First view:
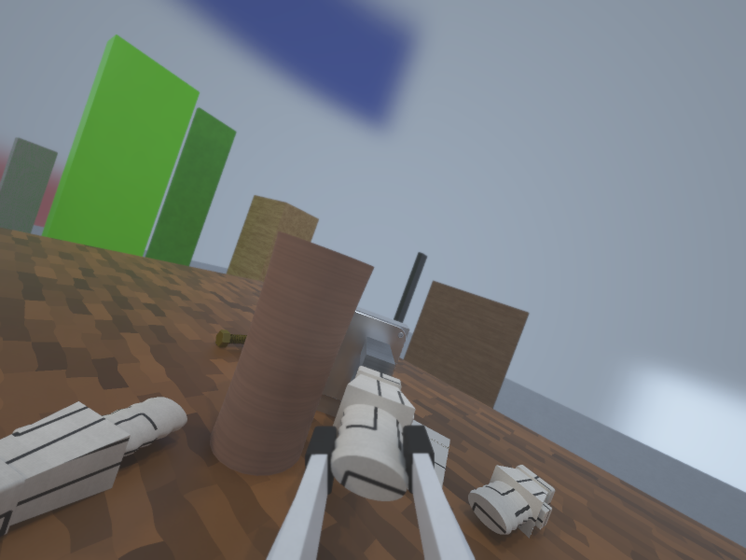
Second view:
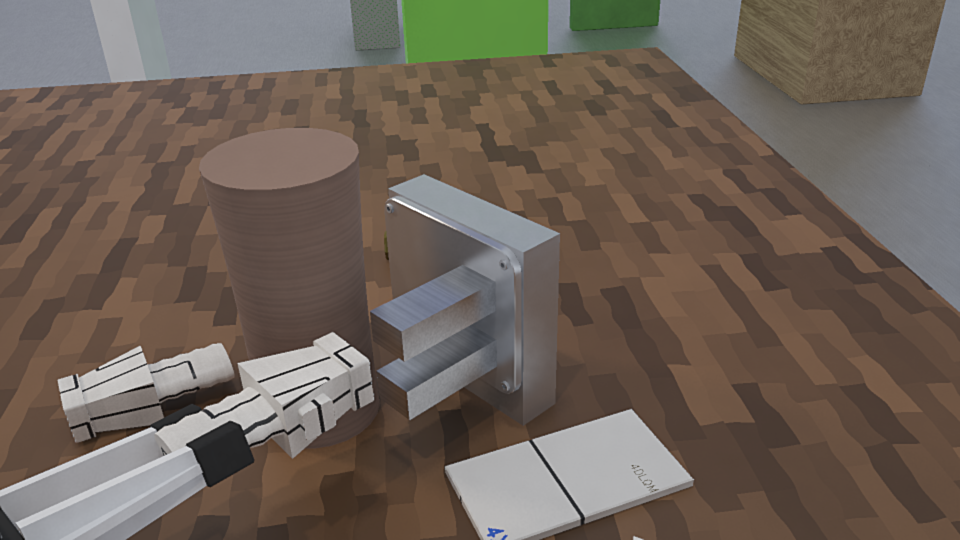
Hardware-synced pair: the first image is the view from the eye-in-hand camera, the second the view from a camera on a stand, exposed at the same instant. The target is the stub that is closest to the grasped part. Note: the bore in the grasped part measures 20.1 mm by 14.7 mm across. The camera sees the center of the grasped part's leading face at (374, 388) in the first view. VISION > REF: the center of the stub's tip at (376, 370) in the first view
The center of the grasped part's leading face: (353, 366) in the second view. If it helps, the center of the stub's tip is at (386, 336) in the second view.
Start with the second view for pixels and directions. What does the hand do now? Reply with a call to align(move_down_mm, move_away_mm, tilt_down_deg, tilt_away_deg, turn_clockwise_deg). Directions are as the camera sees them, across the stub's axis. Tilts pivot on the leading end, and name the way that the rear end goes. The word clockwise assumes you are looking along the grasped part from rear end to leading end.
align(-4.0, -3.4, 2, -2, 1)
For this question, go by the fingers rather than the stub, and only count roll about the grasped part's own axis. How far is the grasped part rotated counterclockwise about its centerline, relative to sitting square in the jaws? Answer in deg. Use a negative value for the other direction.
-20
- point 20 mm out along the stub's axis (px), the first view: (377, 382)
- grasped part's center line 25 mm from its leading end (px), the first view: (373, 408)
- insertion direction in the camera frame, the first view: [-0.01, -0.03, 1.00]
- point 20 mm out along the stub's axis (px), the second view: (344, 358)
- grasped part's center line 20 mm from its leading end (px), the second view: (307, 389)
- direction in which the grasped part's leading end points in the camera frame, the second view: [0.76, -0.36, 0.55]
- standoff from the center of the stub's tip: 16.8 mm
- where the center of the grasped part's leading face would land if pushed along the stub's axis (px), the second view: (388, 347)
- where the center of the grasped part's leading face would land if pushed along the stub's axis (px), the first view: (374, 377)
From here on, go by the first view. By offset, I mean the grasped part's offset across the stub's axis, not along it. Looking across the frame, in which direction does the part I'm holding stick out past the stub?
To the left.
